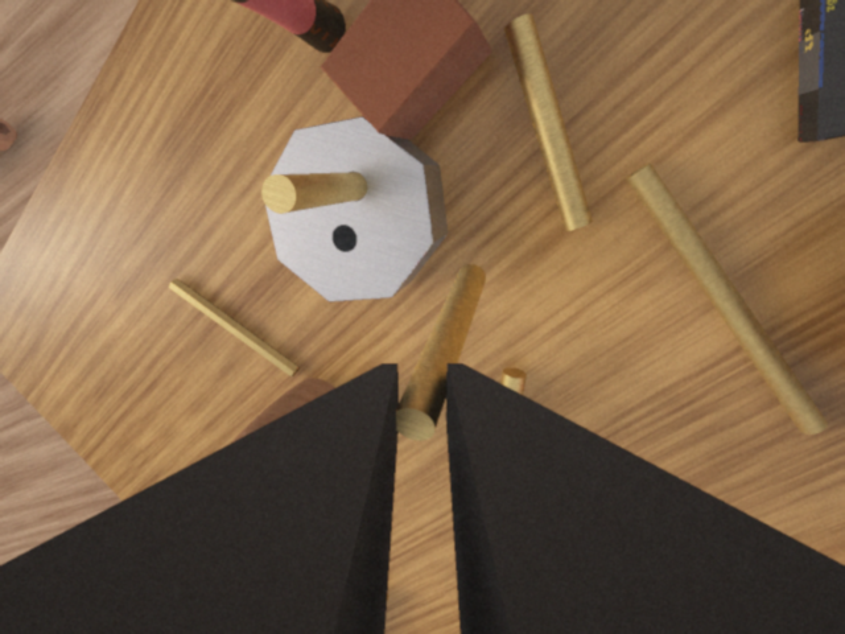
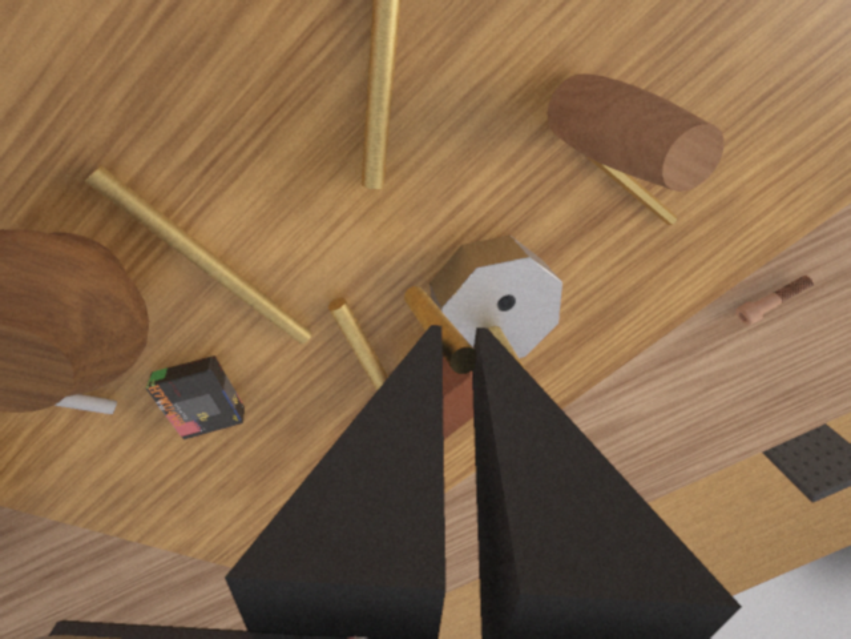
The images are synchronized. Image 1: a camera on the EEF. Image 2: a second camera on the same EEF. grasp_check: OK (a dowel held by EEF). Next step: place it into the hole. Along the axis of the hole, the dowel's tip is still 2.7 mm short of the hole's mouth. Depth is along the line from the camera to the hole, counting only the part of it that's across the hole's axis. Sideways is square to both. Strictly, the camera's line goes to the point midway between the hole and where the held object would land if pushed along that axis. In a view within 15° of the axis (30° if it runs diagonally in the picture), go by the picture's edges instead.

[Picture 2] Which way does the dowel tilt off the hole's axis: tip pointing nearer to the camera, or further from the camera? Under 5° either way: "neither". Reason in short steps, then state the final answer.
If it were straight, the dowel would be seen about 35° from end-on
It's seen about 22° from end-on
Its rear end leans 35 - 22 = 13° nearer to the camera, so its tip points further from the camera
Answer: Further

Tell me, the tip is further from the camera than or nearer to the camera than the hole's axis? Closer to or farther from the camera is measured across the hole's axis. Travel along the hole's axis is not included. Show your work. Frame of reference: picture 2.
Picture 2: tip at (414, 296), hole at (506, 303)
Picture 1: tip at (471, 276), hole at (344, 238)
Let g be the gap along the axis, d the offset away from picture 2's camera, and s the offset to the right in picture 2
s ≈ -33.3 mm
In picture 2 it looks -23.4 mm out along the axis: 0.65 g + 0.75 d + 0.09 s = -23.4
In picture 1 it looks 23.5 mm across the axis (down is positive): -0.99 d + 0.17 s = 23.5
Solving: g = 2.6 mm, d = -29.5 mm
Answer: Nearer

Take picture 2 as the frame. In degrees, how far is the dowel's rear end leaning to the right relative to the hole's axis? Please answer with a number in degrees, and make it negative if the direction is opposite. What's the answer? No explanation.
8
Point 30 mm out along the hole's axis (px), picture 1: (298, 254)
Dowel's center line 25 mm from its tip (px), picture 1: (454, 320)
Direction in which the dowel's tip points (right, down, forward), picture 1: [0.27, -0.53, 0.80]
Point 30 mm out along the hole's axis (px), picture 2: (534, 343)
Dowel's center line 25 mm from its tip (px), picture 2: (430, 316)
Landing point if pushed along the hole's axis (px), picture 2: (413, 293)
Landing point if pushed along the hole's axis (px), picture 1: (473, 275)

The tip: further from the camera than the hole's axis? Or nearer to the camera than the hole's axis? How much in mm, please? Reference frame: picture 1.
31.5 mm nearer

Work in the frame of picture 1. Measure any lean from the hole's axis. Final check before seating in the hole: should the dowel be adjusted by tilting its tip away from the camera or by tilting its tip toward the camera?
It should be adjusted by tilting its tip 9° away from the camera.

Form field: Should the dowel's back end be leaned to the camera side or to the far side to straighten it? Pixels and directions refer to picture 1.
The back end should be leaned 9° to the camera side.
